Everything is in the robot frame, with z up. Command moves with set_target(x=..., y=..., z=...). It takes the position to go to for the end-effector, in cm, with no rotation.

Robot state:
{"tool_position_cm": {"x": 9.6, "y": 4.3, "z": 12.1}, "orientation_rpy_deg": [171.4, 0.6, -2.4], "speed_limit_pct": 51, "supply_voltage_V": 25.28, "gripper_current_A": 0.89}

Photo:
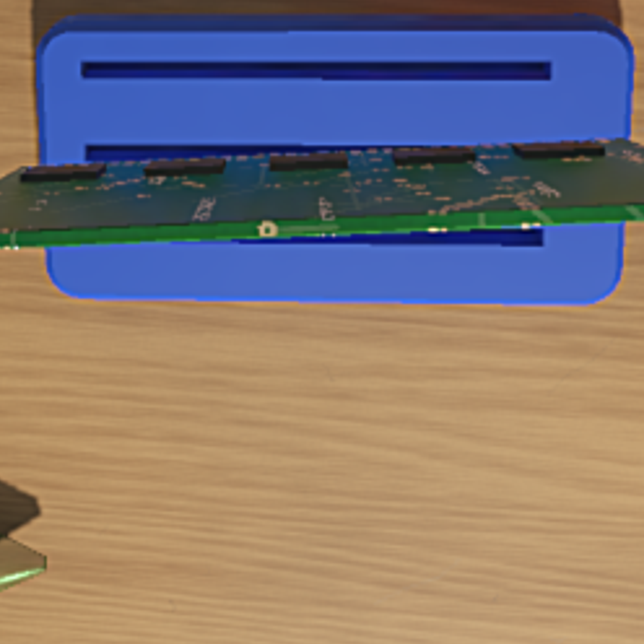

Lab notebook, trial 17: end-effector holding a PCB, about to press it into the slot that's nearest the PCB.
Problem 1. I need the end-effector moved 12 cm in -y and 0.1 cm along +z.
set_target(x=9.6, y=-7.7, z=12.2)
